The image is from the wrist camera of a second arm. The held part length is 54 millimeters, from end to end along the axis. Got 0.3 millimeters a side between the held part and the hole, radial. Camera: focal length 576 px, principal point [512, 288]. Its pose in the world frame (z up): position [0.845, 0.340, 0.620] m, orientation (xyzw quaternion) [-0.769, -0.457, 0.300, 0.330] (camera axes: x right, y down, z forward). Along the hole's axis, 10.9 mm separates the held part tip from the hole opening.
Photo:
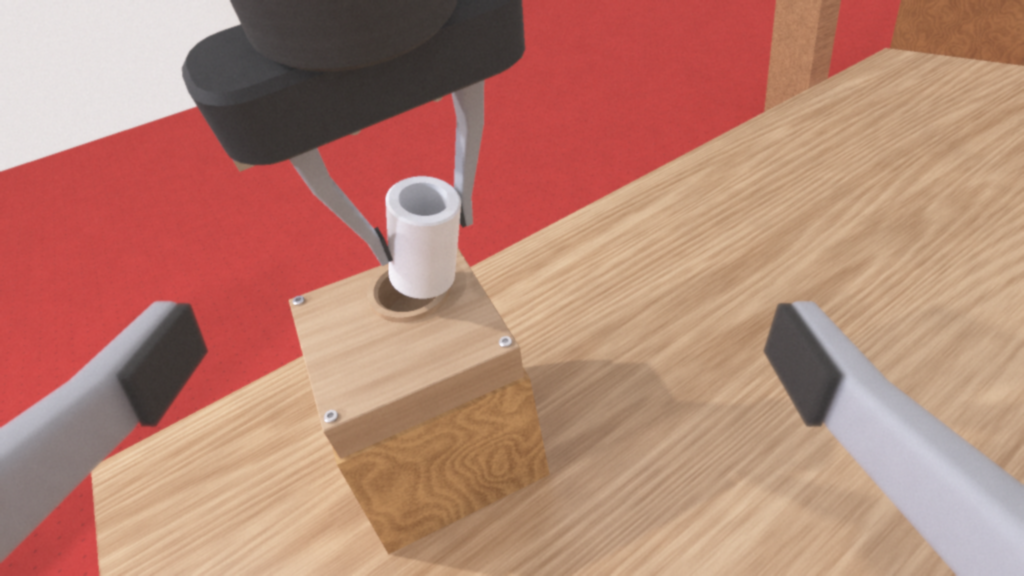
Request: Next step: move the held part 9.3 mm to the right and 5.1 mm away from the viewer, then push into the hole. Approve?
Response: No. That move goes the wrong way. Swing the held part's rear end 11° to the left and 7° away from the viewer, pivoting on its tip. Move the held part 9.3 mm to the left and 5.1 mm away from the viewer. Then push it straight in.

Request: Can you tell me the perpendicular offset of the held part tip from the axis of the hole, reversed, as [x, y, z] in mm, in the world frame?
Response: [-6.1, -8.6, 1.0]

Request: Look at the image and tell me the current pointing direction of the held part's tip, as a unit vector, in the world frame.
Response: [-0.30, -0.18, -0.94]

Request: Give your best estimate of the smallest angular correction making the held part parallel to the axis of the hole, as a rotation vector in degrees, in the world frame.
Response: [10, -9, -2]

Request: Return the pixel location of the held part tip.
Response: [422, 273]

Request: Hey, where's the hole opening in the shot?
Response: [408, 285]

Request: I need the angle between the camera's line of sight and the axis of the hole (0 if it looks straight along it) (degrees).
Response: 47

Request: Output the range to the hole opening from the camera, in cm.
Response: 33.1 cm

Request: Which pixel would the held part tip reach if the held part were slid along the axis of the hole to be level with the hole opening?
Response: [426, 287]
